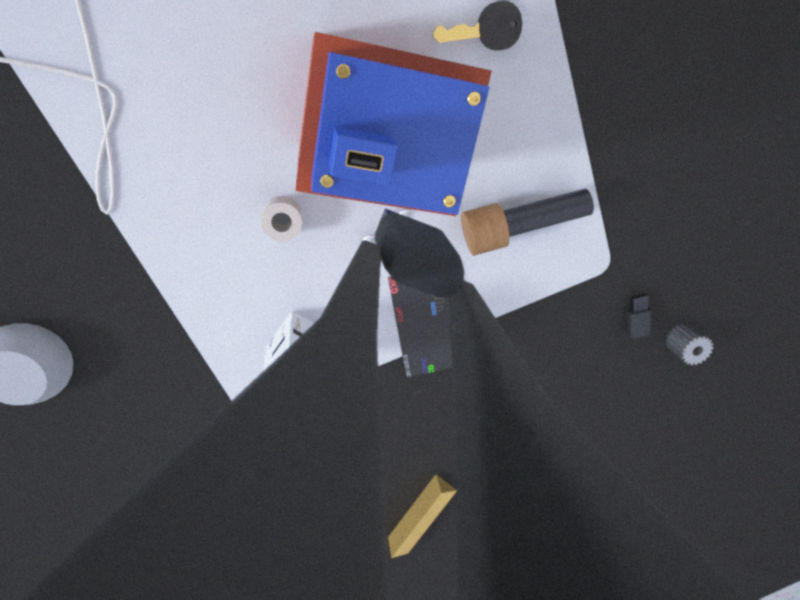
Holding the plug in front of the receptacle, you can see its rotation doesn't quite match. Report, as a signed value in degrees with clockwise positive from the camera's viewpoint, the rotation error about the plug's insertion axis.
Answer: +11.7 degrees
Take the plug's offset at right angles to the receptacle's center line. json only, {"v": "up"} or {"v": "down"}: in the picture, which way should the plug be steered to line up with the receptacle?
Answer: {"v": "up"}
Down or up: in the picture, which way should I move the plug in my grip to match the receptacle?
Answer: up
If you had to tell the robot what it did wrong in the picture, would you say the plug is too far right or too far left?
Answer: I'd say it's too far right.
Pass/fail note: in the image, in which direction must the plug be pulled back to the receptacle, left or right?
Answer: Left
